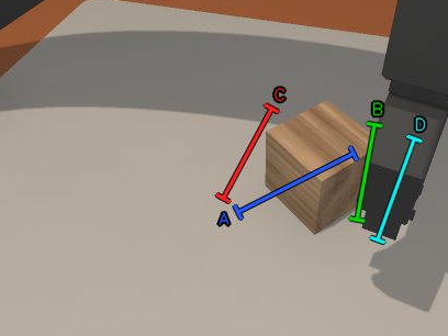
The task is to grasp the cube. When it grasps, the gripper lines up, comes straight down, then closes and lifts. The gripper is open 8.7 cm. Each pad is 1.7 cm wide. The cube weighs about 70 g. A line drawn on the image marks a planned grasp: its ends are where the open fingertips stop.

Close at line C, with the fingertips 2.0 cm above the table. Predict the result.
The fingers miss it, and close on air.
